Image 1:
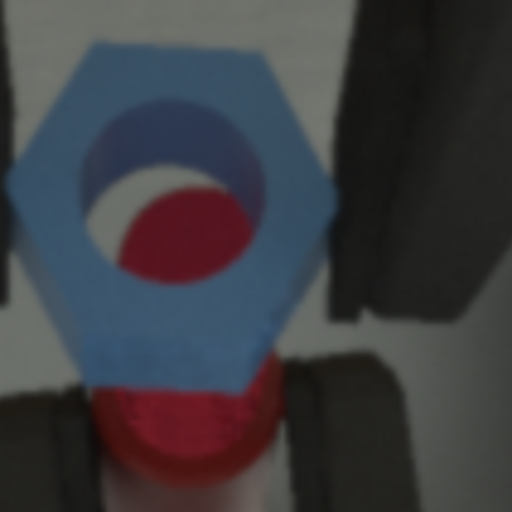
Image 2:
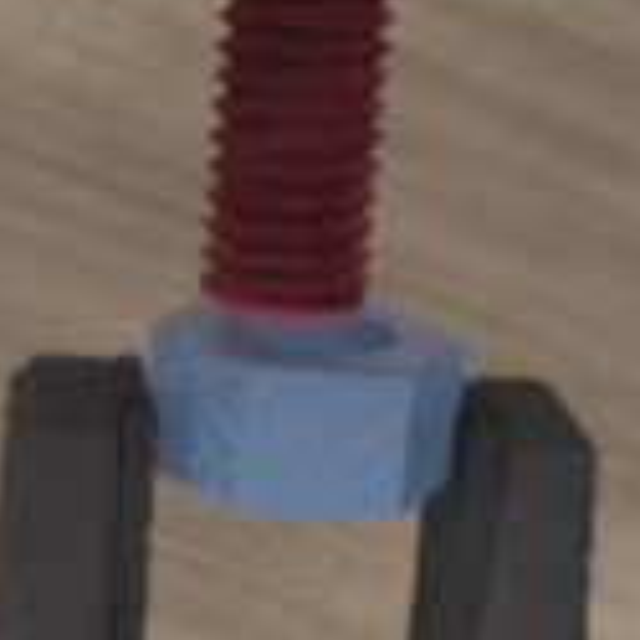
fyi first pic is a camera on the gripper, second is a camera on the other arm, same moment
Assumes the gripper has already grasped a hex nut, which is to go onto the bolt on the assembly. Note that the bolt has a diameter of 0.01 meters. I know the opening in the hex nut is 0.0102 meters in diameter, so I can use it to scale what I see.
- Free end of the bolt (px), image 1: [199, 264]
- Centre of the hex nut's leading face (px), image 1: [168, 254]
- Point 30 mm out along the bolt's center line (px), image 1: [219, 7]
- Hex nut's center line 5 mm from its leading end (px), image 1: [170, 218]
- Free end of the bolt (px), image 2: [282, 300]
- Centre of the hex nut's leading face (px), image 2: [311, 328]
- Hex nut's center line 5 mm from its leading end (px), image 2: [303, 413]
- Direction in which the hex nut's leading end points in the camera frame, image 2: [0.11, -0.89, -0.44]
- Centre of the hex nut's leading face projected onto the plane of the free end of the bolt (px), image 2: [313, 302]
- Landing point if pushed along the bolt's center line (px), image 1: [168, 264]

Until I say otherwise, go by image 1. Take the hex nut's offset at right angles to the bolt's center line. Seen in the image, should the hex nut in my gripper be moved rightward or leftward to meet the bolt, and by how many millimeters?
Rightward, 1.8 mm

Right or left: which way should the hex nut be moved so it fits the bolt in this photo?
right

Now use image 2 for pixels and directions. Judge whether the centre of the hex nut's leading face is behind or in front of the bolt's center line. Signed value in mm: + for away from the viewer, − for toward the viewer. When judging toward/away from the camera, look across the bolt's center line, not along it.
0.2

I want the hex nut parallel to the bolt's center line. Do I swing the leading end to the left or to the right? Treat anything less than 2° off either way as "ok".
ok
